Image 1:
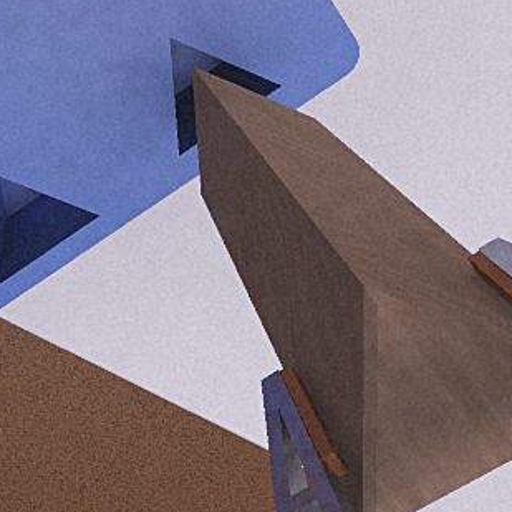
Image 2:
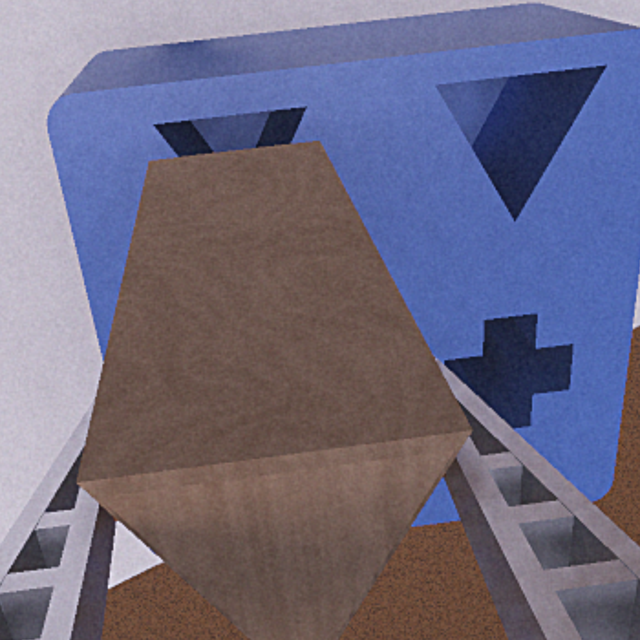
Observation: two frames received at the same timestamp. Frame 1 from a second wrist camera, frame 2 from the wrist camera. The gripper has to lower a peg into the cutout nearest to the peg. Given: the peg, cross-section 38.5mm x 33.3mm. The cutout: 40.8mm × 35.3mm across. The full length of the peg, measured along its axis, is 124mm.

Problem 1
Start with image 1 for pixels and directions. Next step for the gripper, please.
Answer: It's lined up and straight, so guide it straight in.
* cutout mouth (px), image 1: (210, 94)
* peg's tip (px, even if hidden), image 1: (235, 126)
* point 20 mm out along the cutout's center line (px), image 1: (223, 110)
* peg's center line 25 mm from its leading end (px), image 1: (257, 155)
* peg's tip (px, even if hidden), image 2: (240, 197)
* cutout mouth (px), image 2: (236, 160)
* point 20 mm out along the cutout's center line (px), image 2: (238, 180)
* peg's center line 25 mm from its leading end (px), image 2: (245, 233)
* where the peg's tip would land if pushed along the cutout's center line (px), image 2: (236, 159)
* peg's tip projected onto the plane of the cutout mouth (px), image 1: (210, 94)
